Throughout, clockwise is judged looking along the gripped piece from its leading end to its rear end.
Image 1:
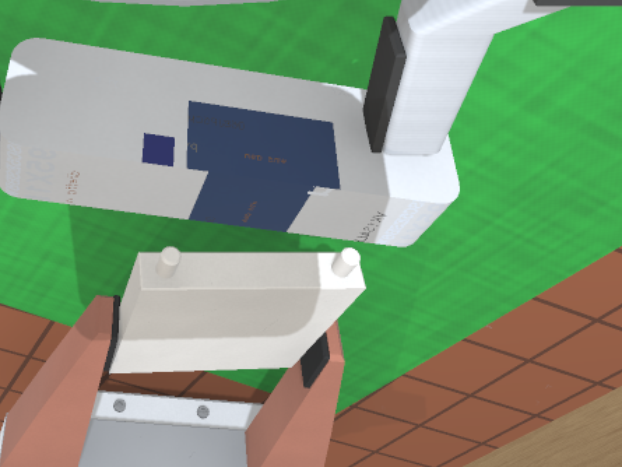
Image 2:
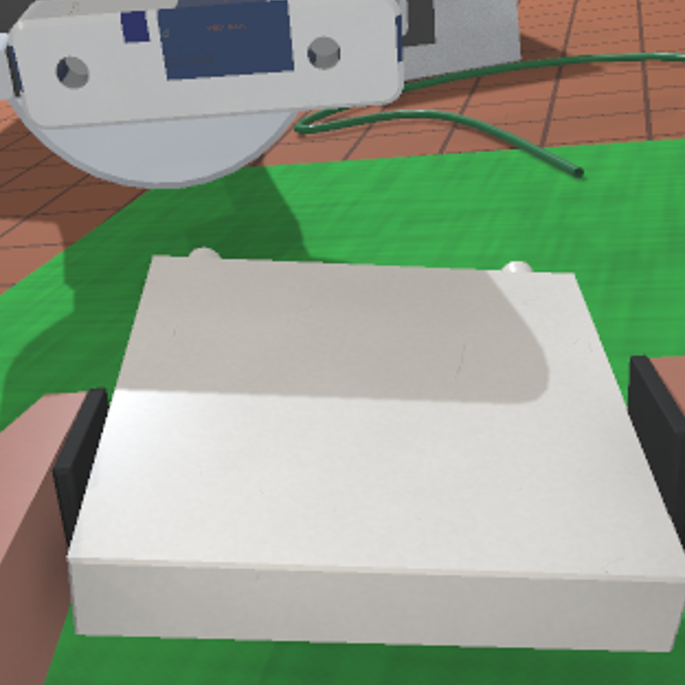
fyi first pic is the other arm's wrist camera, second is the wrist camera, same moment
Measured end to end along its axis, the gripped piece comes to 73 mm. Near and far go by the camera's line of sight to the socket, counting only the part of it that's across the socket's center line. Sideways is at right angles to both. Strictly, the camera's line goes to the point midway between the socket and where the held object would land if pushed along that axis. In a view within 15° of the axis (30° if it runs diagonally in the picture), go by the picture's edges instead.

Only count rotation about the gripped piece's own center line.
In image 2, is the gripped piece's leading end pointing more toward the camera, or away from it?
away
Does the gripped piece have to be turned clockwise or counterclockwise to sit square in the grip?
clockwise
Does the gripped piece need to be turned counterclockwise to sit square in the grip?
no
